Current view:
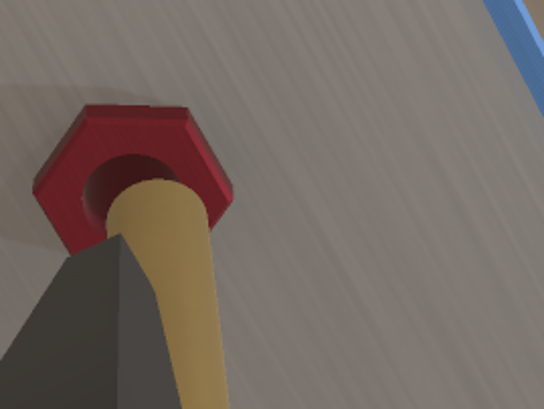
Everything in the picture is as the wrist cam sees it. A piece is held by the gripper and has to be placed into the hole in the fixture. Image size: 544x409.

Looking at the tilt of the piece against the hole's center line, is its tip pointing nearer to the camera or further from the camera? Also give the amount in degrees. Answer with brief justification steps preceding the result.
If it were straight, the piece would be seen about 33° from end-on
It's seen about 36° from end-on
Its tail end leans 36 - 33 = 3° further from the camera, so its tip points nearer to the camera
Answer: Nearer, 3 degrees

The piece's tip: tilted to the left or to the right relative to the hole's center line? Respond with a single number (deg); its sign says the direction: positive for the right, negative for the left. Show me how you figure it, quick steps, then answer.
Tip at [157, 222]
10 mm back along its center line: [163, 306]
If it were straight, that would be at [158, 299]
The difference has a component of 4.5 px to the right
At about 13.68 px/mm, that's 4.5 / 13.68 = 0.3 mm
Its tail end leans asin(0.3 / 10) = 2° that way, so its tip points to the left
Answer: -2

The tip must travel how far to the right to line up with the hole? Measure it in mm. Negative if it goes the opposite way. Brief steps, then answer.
Tip at [157, 222], hole at [133, 199]
Gap along the axis ≈ 5.1 mm
Pushed straight in, it lands at [156, 187]
Its miss has a component of 23.2 px to the right
Scale that way ≈ 12.41 px/mm
Offset = 23.2 / 12.41 = 1.9 mm
Answer: -1.9

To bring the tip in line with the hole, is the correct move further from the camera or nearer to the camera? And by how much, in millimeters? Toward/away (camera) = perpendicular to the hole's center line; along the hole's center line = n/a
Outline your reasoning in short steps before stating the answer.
Tip at [157, 222], hole at [133, 199]
Gap along the axis ≈ 5.1 mm
Pushed straight in, it lands at [156, 187]
Its miss has a component of 11.8 px nearer to the camera
Scale that way ≈ 10.94 px/mm
Offset = 11.8 / 10.94 = 1.1 mm
Answer: Further, 1.1 mm

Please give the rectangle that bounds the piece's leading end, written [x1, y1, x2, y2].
[106, 179, 207, 264]

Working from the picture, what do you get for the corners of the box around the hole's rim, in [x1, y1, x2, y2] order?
[82, 154, 183, 243]
